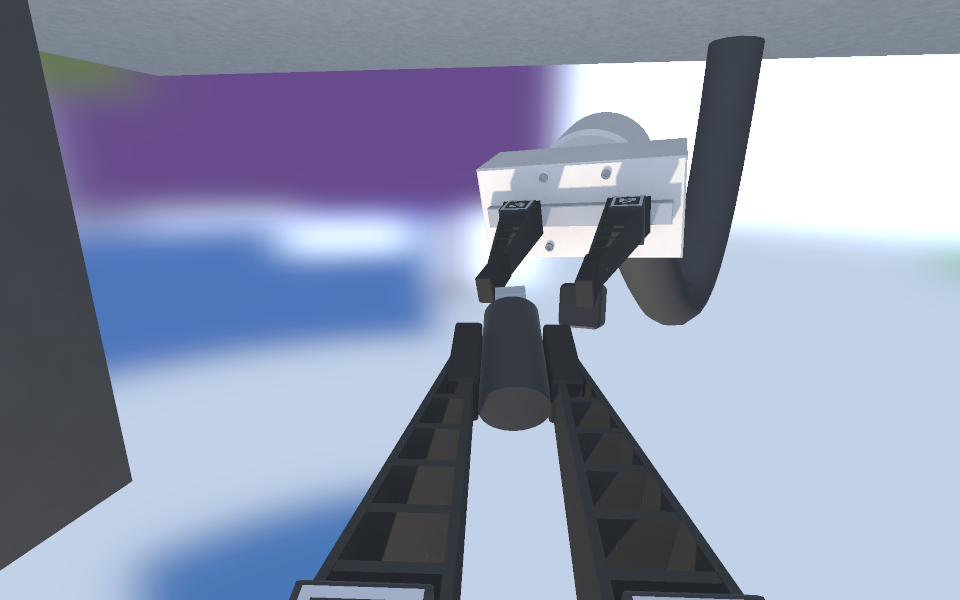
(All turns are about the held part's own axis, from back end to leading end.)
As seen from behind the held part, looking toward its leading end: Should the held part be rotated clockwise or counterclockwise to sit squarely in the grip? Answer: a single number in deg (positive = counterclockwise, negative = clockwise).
-6

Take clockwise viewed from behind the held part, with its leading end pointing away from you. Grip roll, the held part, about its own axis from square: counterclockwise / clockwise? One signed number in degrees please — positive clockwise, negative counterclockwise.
-6

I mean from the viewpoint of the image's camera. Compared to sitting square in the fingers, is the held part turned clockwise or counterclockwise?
Counterclockwise

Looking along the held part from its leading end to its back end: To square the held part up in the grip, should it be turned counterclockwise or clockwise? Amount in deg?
6 deg counterclockwise
